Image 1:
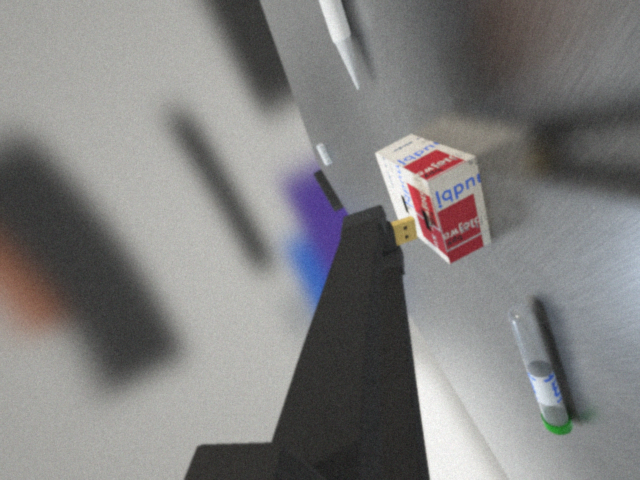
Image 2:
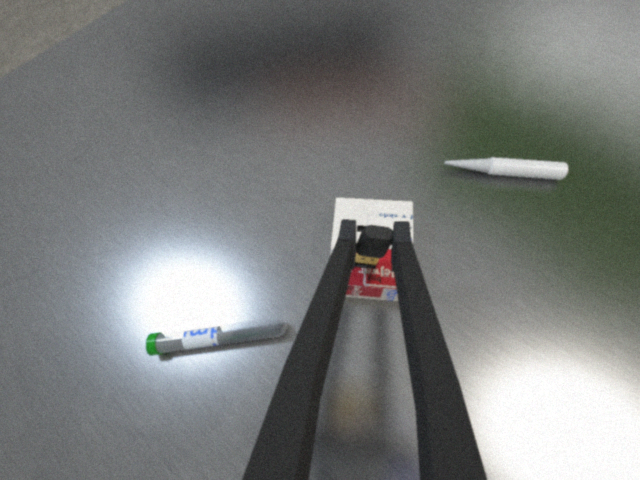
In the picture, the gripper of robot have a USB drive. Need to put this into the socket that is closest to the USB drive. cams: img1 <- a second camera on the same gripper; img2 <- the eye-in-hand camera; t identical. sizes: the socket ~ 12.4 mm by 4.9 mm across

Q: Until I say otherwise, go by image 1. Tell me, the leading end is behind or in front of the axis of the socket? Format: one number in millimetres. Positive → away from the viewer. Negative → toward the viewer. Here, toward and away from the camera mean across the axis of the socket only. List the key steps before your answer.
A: Image 1: leading end at [414, 226], socket at [426, 220]
Image 2: leading end at [365, 259], socket at [365, 264]
Let g be the gap along the axis, d the offset away from image 1's camera, and s the offset downward in image 1
s ≈ 0.0 mm
In image 1 it looks 6.4 mm out along the axis: 0.95 g + 0.3 d = 6.4
In image 2 it looks 0.0 mm across the axis (right is positive): -0.65 d - 0.76 s = 0.0
Solving: g = 6.7 mm, d = 0.0 mm
Answer: 0.0

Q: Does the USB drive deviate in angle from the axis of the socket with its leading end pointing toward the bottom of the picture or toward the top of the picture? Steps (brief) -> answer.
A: Leading end at [414, 226]
10 mm back along its center line: [396, 233]
If it were straight, that would be at [397, 236]
The difference has a component of 2.8 px toward the top of the picture
At about 1.98 px/mm, that's 2.8 / 1.98 = 1.4 mm
Its rear end leans asin(1.4 / 10) = 8° that way, so its leading end points toward the bottom of the picture
Answer: Down

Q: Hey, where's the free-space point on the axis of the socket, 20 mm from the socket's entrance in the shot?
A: [391, 238]

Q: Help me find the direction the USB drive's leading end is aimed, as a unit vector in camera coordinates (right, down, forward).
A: [0.94, -0.33, 0.04]

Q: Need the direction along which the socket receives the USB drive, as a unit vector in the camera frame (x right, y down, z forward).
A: [0.89, -0.47, 0.00]

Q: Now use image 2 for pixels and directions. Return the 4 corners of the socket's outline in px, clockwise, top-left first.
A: [354, 259], [376, 261], [375, 269], [354, 267]

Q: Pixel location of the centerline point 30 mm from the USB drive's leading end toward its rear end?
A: [378, 234]

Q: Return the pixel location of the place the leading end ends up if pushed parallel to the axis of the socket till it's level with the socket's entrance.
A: [365, 264]

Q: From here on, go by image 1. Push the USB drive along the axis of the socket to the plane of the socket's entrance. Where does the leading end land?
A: [426, 220]
